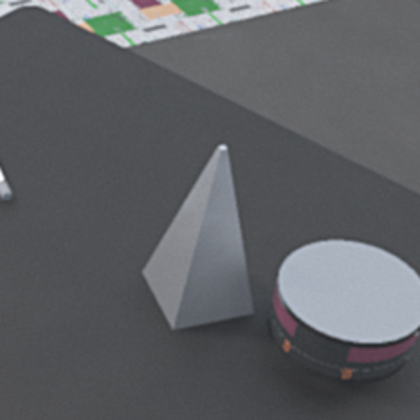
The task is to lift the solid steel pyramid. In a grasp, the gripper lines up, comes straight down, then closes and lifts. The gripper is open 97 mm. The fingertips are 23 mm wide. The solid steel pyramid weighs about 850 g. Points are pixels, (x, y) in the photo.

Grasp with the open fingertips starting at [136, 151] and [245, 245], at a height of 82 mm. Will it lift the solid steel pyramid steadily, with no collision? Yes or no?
No
